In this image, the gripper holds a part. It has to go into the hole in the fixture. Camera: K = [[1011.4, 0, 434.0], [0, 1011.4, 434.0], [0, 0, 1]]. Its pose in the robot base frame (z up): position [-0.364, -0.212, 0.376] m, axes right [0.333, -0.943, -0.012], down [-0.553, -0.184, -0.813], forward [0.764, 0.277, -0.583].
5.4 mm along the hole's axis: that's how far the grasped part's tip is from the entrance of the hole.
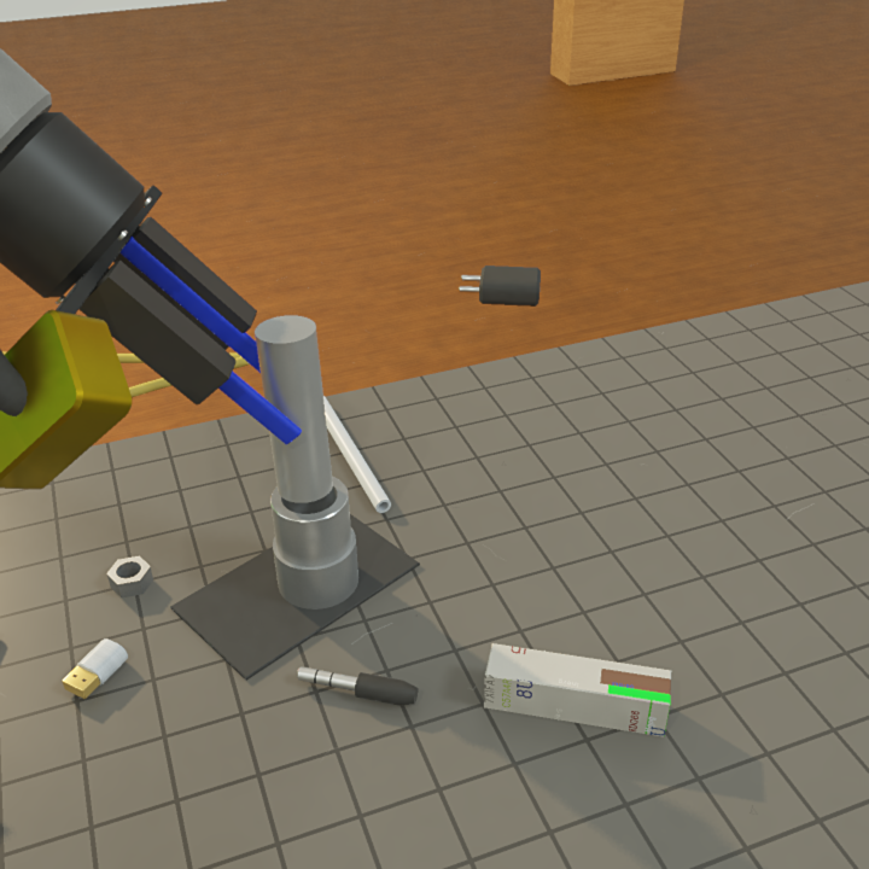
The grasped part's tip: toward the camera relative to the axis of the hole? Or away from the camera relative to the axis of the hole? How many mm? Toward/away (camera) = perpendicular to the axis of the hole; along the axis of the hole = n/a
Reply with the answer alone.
1 mm away

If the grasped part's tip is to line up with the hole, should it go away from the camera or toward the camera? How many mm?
1 mm toward

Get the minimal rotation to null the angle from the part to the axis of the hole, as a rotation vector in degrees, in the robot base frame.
[2, -2, 0]

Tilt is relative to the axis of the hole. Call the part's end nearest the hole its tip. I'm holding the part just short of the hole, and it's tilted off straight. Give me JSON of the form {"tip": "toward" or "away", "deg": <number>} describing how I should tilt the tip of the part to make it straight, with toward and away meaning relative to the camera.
{"tip": "away", "deg": 3}

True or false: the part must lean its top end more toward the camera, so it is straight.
True

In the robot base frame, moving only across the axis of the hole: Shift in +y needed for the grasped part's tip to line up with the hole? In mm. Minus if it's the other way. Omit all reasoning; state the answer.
-2

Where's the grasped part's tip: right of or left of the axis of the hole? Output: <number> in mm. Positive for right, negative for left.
-1

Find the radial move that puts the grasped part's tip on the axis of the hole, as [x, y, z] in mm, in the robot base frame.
[-0.4, -1.8, 0.0]
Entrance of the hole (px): [309, 496]
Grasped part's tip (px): [305, 486]
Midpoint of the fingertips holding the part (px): [300, 417]
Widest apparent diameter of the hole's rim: 56 px
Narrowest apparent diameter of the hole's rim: 35 px
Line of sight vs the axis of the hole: 51°
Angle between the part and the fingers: 41°
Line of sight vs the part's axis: 55°
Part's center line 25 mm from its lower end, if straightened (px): [300, 445]
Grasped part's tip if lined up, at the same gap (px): [308, 487]
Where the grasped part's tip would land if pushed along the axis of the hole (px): [306, 494]
